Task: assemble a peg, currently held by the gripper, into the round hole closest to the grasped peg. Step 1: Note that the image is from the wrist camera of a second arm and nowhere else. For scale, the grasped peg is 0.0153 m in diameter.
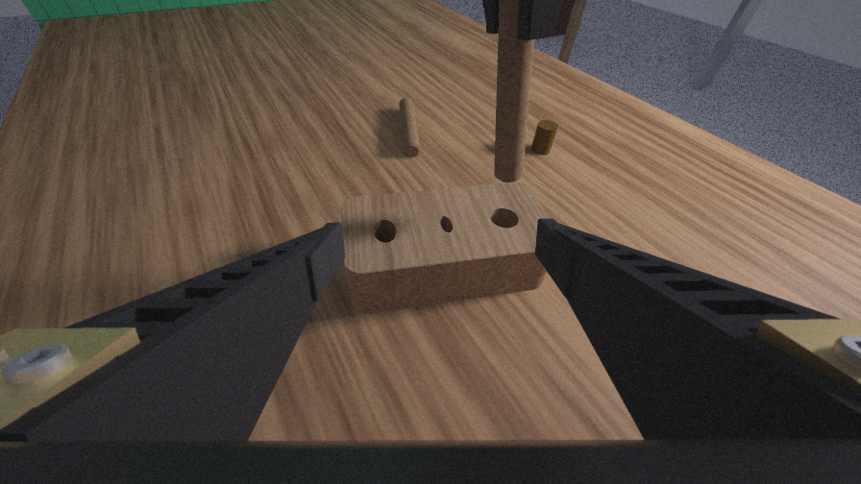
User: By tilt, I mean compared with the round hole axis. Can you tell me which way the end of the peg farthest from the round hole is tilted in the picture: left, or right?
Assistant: Left
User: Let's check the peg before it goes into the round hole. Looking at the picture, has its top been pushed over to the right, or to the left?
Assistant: Left
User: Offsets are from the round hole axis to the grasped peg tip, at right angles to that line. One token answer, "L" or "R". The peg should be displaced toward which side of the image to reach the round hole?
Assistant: R
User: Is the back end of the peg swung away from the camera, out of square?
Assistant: Yes
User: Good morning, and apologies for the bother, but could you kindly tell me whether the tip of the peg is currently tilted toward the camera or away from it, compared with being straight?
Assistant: Toward
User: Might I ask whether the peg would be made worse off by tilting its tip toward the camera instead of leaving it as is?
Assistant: Yes
